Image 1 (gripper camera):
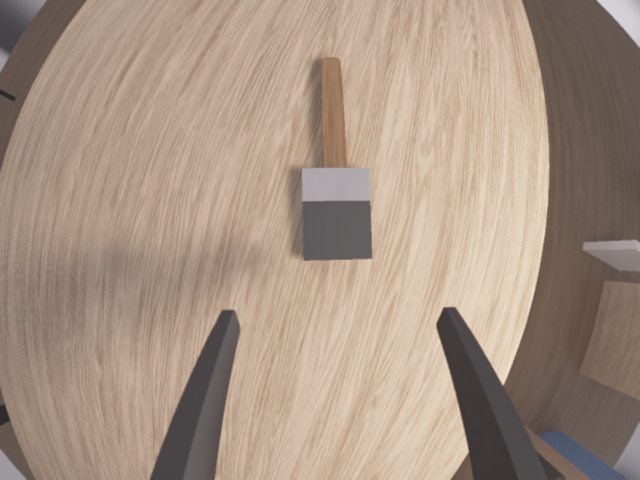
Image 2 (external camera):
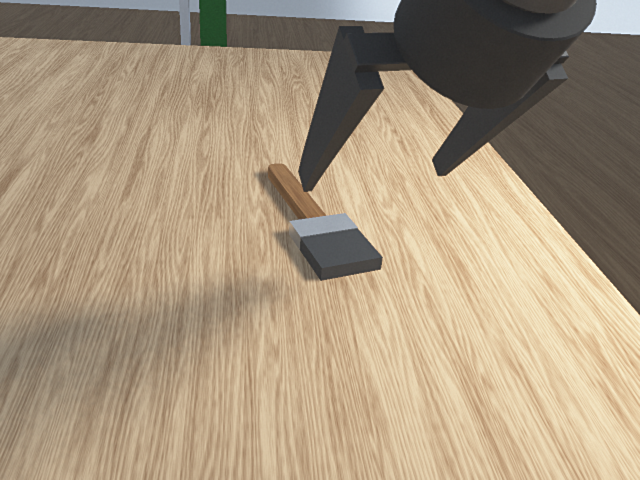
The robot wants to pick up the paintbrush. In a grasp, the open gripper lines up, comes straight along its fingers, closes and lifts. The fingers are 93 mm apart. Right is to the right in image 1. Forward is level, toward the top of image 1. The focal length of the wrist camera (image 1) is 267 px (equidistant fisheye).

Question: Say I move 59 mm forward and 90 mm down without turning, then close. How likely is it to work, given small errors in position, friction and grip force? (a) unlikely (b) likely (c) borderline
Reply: b

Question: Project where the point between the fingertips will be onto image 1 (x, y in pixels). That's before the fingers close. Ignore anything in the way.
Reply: [332, 213]
